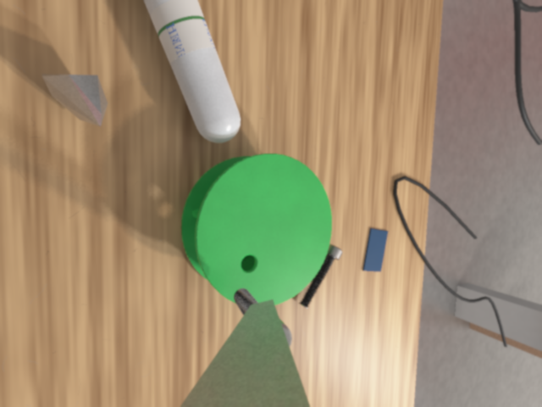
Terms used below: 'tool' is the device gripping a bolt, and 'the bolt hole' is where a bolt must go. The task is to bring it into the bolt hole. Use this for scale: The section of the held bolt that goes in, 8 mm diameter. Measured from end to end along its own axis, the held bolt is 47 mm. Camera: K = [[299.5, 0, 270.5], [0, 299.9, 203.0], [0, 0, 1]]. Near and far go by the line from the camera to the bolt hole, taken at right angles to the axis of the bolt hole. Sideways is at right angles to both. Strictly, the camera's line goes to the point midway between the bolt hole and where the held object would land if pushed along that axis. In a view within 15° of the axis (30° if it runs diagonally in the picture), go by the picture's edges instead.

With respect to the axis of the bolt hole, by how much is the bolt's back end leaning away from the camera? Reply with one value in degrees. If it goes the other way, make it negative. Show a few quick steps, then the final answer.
Leading end at [241, 296]
10 mm back along its center line: [246, 303]
If it were straight, that would be at [250, 304]
The difference has a component of 3.4 px toward the camera
At about 1.87 px/mm, that's 3.4 / 1.87 = 1.8 mm
Its back end leans asin(1.8 / 10) = 10° that way, so its leading end points away from the camera
Answer: -10

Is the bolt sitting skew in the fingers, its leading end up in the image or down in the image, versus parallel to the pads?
down

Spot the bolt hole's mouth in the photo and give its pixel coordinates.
[249, 263]

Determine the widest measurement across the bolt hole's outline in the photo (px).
17 px

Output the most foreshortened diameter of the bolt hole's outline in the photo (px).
15 px

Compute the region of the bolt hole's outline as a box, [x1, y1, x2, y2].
[241, 255, 256, 271]

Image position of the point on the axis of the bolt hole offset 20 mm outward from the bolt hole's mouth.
[267, 274]

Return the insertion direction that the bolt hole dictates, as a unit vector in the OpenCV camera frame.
[-0.49, -0.09, 0.87]

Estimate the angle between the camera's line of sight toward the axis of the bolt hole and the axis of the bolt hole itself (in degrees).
30°

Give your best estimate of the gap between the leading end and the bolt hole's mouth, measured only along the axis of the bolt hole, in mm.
11.7 mm

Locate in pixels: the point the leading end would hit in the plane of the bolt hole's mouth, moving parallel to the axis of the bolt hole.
[232, 288]
